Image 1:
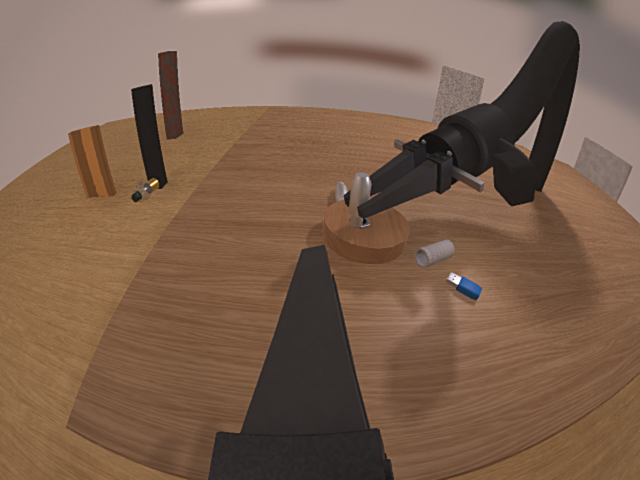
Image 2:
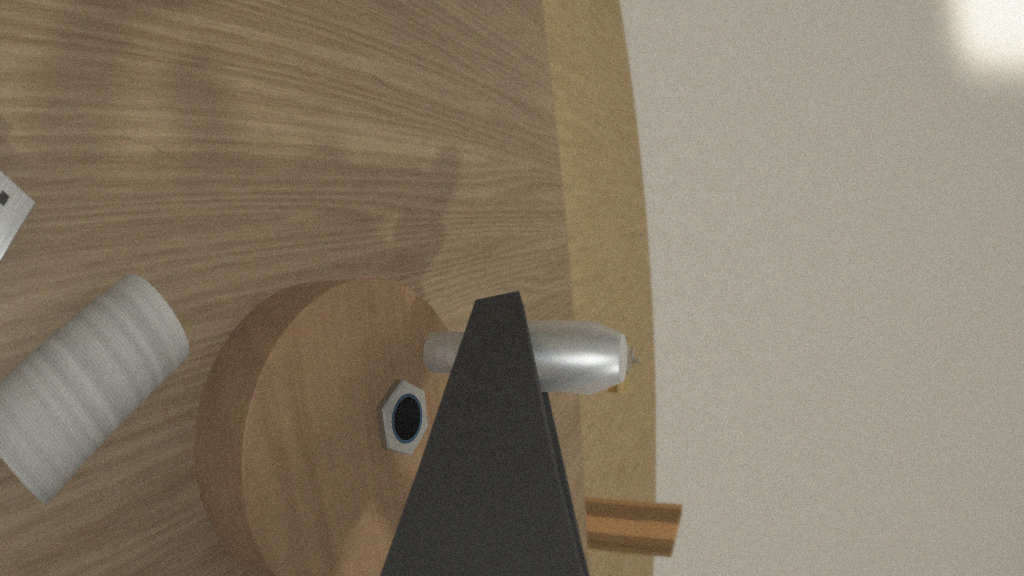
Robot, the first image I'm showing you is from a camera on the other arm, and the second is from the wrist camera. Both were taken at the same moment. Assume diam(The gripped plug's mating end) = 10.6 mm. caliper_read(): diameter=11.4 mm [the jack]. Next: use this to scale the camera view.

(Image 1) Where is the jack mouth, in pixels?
(360, 220)

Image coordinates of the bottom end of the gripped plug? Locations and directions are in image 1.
(356, 225)

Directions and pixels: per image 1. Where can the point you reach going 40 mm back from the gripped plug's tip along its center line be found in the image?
(361, 185)

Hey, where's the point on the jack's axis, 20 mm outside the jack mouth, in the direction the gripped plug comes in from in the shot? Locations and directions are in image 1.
(363, 202)

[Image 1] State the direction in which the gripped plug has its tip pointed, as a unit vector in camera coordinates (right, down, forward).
[-0.04, 0.80, 0.60]

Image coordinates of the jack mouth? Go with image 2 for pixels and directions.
(407, 418)

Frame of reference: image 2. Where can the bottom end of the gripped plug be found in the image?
(429, 351)

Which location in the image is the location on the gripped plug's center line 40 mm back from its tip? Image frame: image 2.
(581, 357)

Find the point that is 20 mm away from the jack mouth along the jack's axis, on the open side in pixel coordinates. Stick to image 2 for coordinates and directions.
(474, 426)

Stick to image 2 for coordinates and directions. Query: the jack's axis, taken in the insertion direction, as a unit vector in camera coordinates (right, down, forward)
[-0.91, 0.04, 0.42]

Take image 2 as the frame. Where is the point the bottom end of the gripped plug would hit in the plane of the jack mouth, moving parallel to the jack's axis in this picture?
(413, 351)

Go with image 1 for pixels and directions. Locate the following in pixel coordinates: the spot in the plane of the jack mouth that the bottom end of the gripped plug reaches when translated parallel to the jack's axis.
(355, 230)

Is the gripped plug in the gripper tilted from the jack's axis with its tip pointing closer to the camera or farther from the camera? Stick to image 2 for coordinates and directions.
closer

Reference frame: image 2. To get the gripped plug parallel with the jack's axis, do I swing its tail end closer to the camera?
yes

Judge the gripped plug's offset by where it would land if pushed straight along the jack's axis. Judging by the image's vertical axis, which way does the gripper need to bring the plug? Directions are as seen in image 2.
Down

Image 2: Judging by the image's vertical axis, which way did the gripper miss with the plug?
Up

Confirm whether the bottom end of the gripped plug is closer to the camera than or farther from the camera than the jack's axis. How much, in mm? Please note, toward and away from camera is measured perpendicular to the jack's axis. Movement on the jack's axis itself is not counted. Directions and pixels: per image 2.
farther, 0.5 mm

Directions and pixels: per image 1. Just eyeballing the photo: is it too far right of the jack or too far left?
It's too far left.

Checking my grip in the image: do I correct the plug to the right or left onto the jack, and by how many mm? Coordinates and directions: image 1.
Right, 3.1 mm

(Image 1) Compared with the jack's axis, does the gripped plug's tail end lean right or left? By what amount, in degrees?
left, 2.0°

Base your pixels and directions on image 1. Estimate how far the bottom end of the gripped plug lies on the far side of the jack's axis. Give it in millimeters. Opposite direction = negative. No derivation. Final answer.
-17.6

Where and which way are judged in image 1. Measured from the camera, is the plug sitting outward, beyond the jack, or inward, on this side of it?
Inward
